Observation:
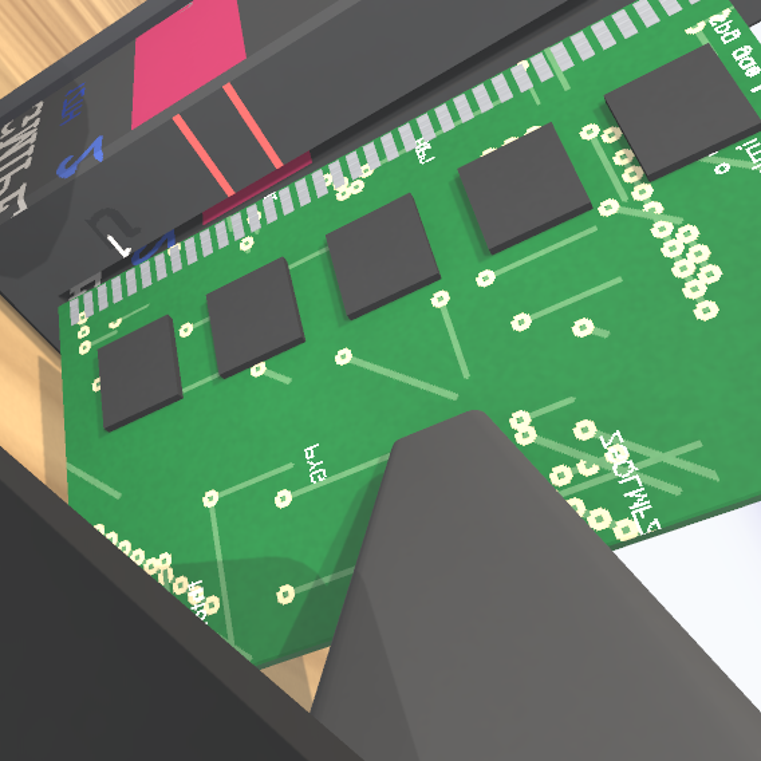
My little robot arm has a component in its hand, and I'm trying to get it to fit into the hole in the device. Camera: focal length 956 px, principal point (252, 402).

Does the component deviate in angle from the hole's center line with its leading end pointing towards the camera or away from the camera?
Towards

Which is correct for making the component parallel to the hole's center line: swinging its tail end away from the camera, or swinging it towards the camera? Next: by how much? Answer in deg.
14.7° towards

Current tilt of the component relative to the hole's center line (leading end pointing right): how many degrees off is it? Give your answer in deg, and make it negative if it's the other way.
-0.1

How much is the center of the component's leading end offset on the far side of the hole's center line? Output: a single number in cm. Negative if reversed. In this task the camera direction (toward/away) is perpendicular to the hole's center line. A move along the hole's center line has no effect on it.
0.01
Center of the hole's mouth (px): (337, 143)
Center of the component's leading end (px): (343, 160)
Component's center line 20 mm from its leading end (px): (386, 306)
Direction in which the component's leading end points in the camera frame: [-0.15, -0.82, 0.55]
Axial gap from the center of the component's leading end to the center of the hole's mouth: 0.39 cm
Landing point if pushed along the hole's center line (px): (338, 143)
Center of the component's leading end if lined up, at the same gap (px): (342, 160)
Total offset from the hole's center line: 0.01 cm
